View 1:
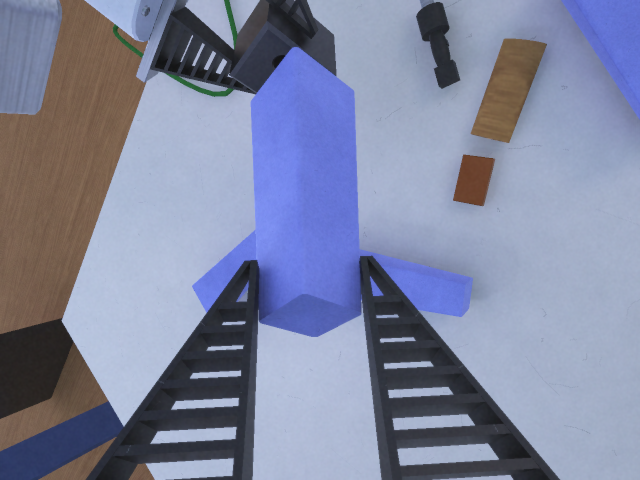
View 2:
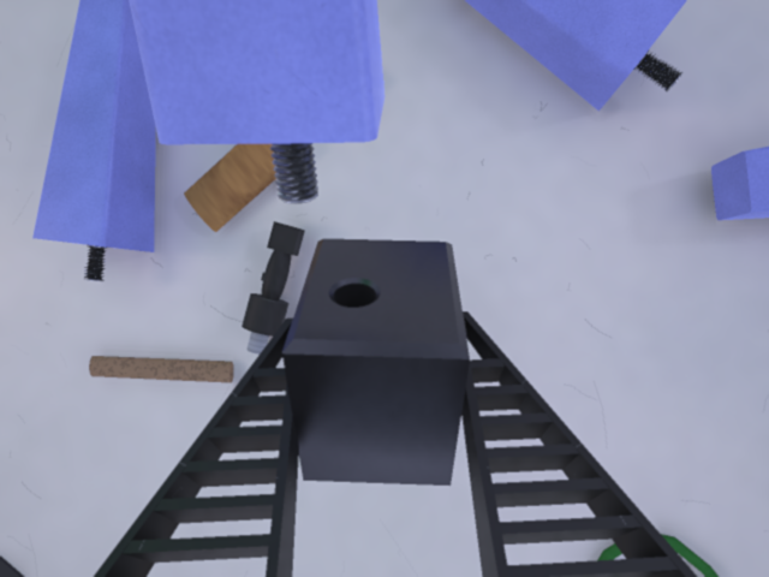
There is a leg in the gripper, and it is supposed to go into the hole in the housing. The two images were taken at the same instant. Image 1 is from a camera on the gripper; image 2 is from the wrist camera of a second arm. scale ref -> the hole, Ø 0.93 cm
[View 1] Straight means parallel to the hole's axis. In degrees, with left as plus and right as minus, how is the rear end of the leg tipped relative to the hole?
-2°

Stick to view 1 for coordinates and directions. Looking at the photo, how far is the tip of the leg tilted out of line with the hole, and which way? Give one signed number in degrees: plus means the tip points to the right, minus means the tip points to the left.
-2°

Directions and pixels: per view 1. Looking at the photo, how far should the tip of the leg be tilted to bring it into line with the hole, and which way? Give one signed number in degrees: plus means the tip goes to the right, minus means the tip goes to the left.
2°

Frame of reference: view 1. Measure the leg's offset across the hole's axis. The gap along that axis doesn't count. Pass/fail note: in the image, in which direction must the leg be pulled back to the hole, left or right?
Left

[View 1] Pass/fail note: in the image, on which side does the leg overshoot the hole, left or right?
Right

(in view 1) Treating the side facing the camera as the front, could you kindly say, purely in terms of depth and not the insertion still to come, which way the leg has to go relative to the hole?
Toward the back

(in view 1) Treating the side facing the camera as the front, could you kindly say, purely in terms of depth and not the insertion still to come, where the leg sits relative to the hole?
In front of it

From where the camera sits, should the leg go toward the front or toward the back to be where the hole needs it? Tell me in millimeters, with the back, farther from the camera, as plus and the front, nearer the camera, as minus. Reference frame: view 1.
+6.7 mm
